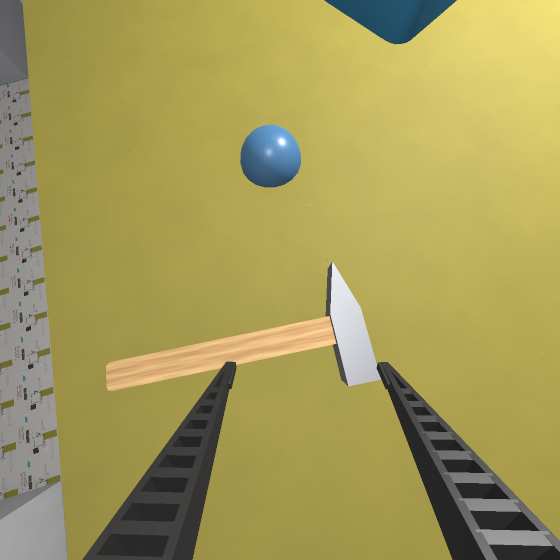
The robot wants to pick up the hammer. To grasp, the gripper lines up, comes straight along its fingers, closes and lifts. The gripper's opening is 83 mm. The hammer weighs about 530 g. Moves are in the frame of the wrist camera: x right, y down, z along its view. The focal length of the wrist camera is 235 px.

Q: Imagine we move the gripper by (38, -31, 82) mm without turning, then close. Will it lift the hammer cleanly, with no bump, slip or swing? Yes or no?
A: Yes
